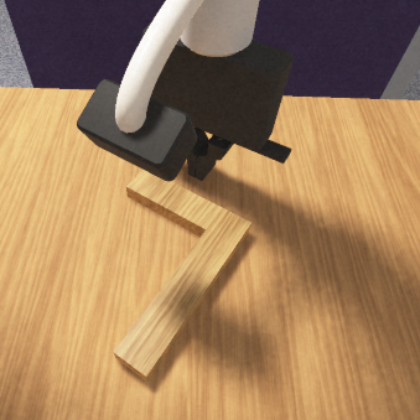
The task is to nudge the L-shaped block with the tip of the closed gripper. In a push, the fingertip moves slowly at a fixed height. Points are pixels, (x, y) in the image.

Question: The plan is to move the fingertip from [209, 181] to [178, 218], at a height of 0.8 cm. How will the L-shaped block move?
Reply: It slides, and turns counterclockwise by about 10° (seen from above).
